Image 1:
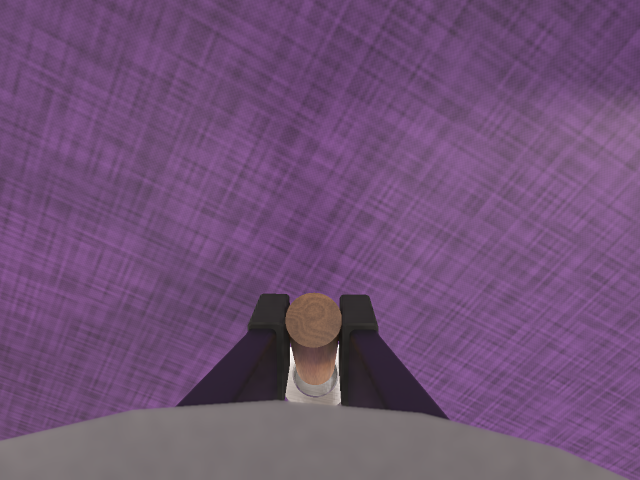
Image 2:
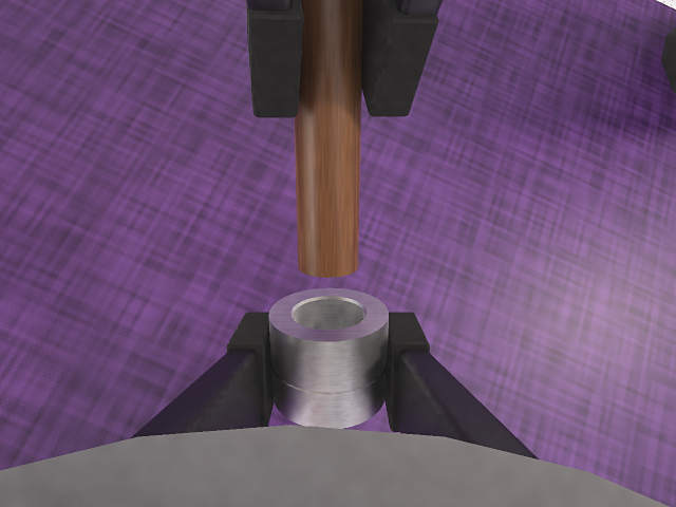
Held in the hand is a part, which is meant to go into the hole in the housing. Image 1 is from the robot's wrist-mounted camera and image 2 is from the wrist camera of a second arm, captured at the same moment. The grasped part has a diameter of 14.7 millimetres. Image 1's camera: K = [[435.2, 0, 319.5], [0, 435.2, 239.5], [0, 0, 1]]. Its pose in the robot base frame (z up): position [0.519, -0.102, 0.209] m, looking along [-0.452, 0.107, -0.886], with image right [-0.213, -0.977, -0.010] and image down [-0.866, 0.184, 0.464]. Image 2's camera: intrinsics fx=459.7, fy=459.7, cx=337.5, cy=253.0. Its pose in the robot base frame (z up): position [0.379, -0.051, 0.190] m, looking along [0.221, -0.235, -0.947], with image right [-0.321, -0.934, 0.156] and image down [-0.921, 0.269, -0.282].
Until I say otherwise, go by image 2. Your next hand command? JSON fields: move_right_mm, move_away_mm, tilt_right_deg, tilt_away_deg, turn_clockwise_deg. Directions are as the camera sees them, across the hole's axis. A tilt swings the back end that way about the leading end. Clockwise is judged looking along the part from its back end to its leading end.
{"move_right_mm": 0.1, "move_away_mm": -0.7, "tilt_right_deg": 0, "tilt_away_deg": 0, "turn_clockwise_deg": 0}
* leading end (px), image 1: [315, 365]
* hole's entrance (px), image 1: [315, 372]
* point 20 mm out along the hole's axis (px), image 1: [315, 362]
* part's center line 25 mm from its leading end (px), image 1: [314, 350]
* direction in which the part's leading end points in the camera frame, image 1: [0.00, 0.46, 0.89]
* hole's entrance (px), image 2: [329, 311]
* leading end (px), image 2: [328, 266]
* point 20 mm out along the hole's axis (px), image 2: [328, 235]
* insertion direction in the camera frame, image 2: [0.00, 0.95, 0.33]
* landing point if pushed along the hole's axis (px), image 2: [328, 310]
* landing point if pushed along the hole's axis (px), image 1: [315, 371]
